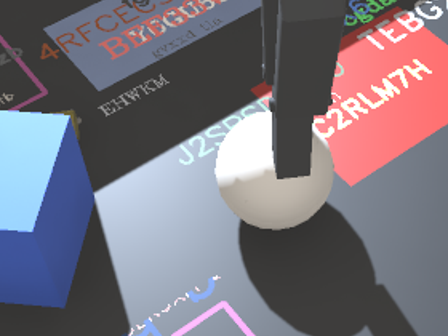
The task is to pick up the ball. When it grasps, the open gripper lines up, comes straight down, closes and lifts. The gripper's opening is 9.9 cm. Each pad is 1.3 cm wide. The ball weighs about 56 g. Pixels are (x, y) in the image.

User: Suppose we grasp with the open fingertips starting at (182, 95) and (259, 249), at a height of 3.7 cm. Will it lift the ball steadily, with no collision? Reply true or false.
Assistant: false
